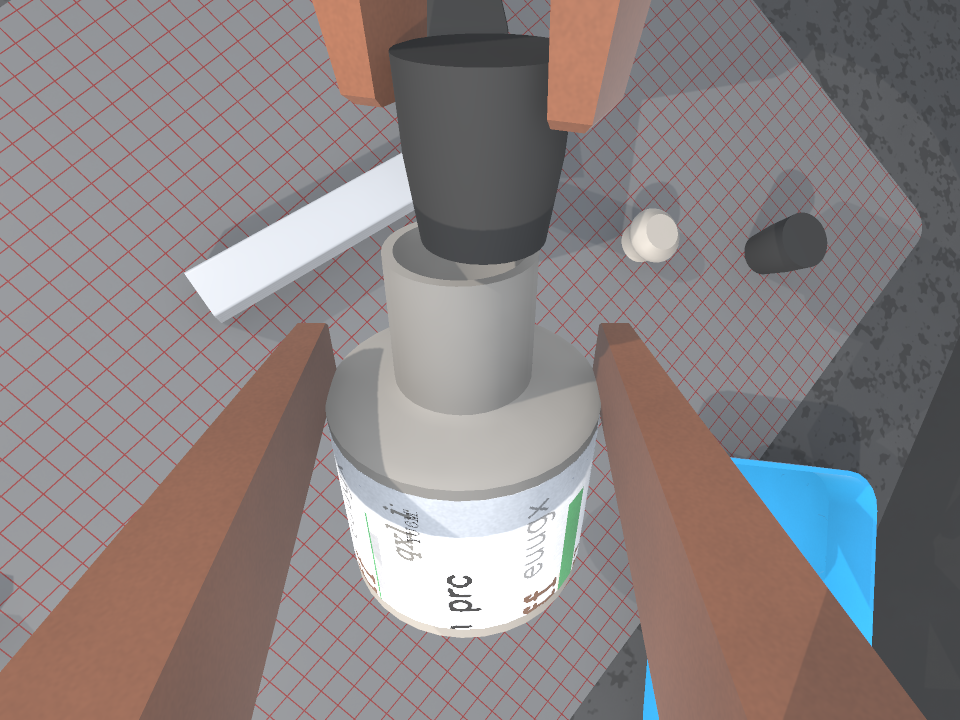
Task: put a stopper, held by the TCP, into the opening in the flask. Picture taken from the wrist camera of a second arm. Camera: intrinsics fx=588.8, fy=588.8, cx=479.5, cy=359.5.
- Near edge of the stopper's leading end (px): (485, 264)

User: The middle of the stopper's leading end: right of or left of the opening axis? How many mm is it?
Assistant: 4.3 mm right
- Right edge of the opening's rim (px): (528, 246)

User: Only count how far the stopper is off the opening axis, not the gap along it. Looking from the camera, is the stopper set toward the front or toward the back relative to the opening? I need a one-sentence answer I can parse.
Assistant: It is set toward the front.
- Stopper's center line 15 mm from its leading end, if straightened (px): (483, 149)
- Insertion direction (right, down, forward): [0.00, 0.80, 0.60]

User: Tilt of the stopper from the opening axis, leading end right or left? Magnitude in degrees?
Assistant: 0.0 deg
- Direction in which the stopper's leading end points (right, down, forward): [0.00, 0.80, 0.60]
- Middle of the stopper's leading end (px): (483, 235)
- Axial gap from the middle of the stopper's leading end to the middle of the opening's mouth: 7.2 mm
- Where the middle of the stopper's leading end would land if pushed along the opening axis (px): (483, 271)
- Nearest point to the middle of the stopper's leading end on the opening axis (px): (459, 212)
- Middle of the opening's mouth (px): (460, 247)
